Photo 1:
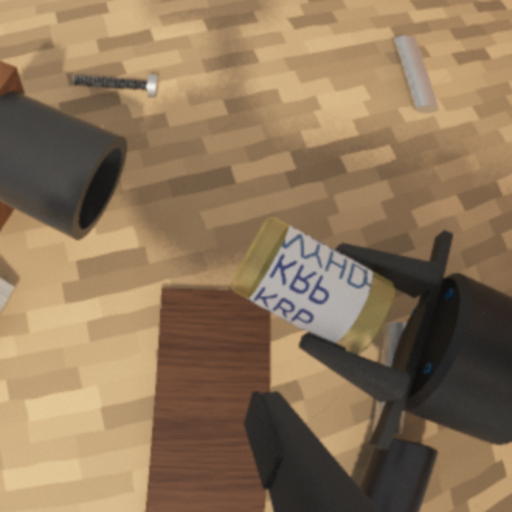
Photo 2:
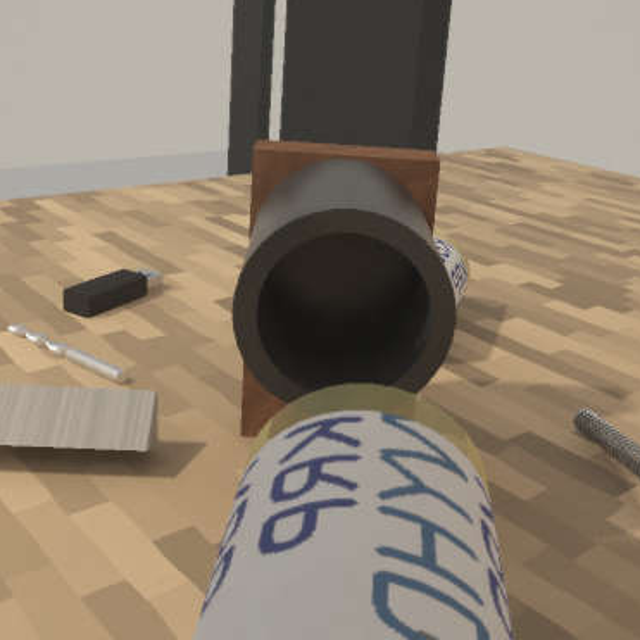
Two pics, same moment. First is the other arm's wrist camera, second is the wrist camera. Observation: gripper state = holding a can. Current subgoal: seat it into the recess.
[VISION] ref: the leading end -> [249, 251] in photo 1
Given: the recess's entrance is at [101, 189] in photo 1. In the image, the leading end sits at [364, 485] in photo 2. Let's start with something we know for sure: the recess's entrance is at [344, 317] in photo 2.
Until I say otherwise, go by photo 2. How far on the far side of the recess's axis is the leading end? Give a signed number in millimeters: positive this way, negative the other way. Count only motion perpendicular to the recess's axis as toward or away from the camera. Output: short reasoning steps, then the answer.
Photo 2: leading end at [364, 485], recess at [344, 317]
Photo 1: leading end at [249, 251], recess at [101, 189]
Let g be the gap along the axis, d the offset away from photo 2's camera, and s the offset to the right in photo 2
s ≈ 1.8 mm
In photo 2 it looks 25.3 mm out along the axis: 0.37 g + 0.93 d - 0.01 s = 25.3
In photo 1 it looks 69.2 mm out along the axis: 0.97 g + 0.25 d + 0.06 s = 69.2
Solving: g = 71.5 mm, d = -1.2 mm
Answer: -1.2
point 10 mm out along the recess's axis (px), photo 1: [120, 198]
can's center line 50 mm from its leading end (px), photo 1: [346, 305]
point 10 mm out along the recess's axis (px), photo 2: [344, 334]
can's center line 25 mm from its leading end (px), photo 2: [357, 603]
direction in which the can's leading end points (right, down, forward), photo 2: [0.09, -0.30, 0.95]
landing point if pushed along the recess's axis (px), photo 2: [351, 312]
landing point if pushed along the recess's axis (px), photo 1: [102, 184]
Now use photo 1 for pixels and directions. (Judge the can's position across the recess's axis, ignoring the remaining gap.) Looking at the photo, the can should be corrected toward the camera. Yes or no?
No
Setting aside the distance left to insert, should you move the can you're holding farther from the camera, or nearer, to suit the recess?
Farther
